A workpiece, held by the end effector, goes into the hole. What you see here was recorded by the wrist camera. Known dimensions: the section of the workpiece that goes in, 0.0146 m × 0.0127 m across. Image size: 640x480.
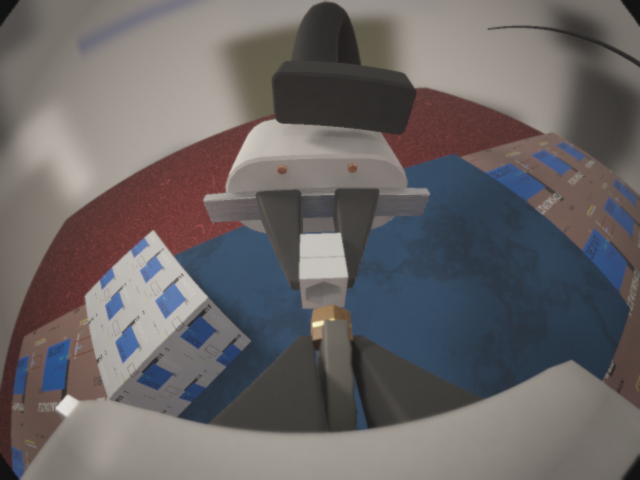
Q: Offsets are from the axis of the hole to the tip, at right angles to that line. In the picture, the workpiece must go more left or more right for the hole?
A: More left
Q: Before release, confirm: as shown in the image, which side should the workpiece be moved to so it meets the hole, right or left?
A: Left
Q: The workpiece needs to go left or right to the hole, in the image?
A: Left
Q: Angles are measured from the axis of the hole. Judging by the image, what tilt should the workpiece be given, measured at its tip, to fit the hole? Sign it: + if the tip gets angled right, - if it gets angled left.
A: -2°
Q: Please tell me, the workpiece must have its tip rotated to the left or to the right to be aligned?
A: To the left.
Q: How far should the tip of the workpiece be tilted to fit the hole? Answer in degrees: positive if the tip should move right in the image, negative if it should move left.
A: -2°
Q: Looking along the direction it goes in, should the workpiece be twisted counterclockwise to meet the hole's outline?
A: Yes.
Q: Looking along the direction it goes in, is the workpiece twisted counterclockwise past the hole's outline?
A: No.
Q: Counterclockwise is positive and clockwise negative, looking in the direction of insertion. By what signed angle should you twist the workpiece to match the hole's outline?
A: +6°
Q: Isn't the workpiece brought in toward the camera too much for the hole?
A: No
